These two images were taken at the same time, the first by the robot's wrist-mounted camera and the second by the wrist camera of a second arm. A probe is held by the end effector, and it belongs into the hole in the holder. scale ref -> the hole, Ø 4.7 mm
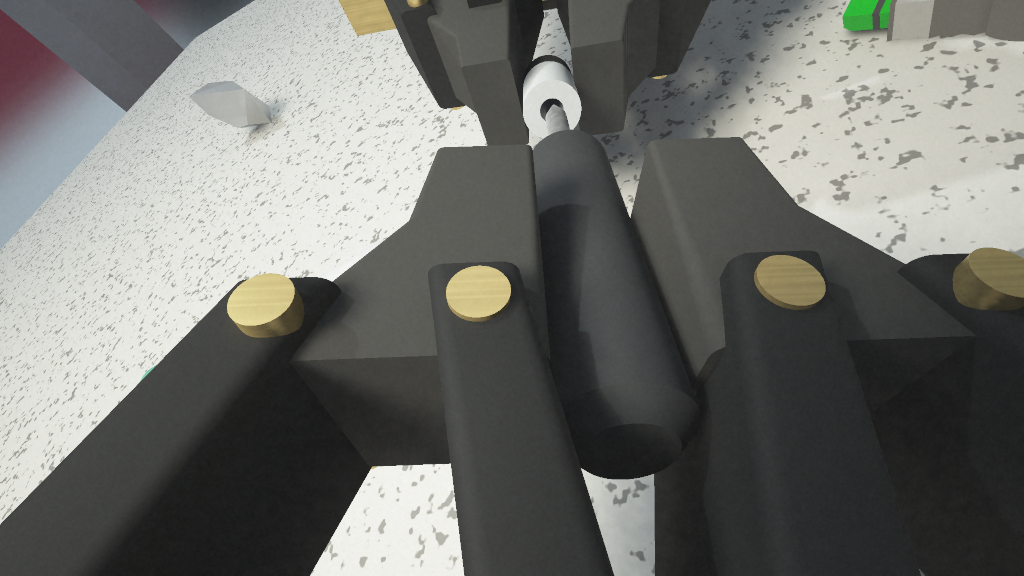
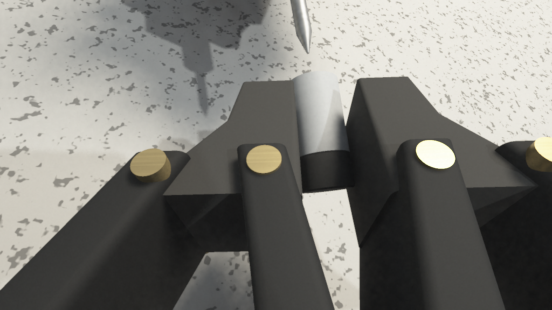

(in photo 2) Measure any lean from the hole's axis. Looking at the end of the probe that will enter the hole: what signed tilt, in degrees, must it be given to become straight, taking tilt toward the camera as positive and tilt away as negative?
-5°

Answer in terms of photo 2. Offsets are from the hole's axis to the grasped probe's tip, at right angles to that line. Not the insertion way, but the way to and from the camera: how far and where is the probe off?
2.6 mm too close to the camera

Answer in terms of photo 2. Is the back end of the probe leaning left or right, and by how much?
Left, 2°

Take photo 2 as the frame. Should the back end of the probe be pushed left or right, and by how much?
Right, 2°
